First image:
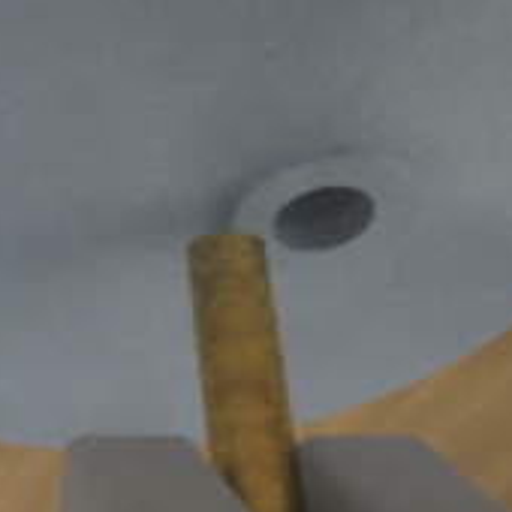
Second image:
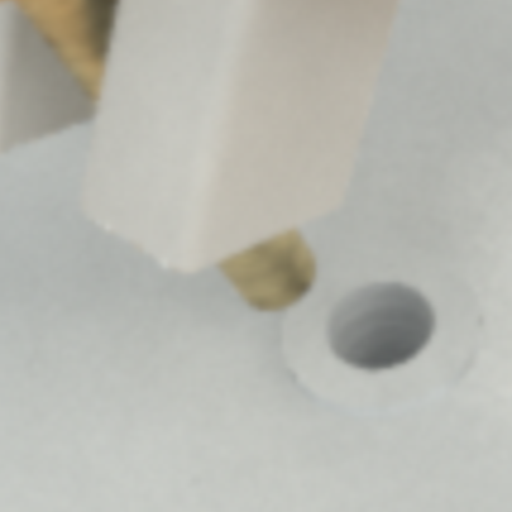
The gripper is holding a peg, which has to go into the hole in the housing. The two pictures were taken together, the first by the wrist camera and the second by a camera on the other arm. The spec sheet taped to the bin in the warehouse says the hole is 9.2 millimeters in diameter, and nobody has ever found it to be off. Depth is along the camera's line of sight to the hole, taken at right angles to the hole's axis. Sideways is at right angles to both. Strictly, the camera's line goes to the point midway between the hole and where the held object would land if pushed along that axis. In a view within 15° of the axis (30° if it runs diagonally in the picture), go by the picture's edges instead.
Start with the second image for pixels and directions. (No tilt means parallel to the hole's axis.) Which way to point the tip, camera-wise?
Toward the camera.
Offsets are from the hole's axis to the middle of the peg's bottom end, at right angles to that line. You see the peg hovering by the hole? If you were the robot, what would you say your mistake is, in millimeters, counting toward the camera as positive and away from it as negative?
-6.0 mm
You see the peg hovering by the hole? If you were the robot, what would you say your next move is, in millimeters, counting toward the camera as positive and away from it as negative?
+6.0 mm
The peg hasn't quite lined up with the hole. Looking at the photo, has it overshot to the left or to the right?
It has overshot to the left.
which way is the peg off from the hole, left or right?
left
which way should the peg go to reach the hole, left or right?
right
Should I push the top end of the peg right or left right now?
Right
